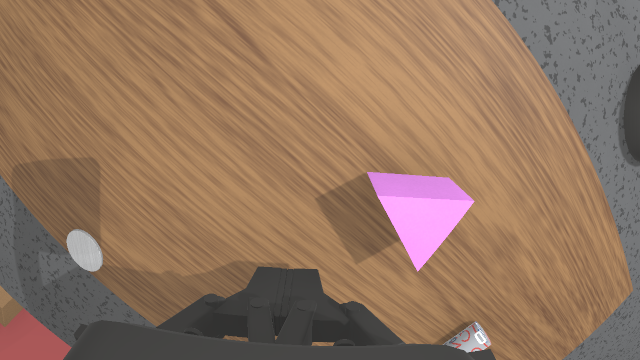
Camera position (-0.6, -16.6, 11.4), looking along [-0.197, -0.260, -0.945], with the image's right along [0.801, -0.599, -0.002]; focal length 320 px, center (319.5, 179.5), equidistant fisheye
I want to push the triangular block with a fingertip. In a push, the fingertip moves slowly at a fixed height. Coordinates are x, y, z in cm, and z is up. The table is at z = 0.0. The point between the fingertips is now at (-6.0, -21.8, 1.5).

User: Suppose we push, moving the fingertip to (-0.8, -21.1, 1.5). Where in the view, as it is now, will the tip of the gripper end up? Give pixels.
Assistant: (396, 188)

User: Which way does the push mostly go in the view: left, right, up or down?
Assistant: right

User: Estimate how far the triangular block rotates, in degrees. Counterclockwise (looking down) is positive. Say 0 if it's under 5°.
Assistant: -33

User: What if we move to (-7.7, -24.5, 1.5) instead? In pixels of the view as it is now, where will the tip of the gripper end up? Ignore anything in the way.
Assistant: (299, 335)

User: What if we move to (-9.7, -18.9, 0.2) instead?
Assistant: (186, 254)
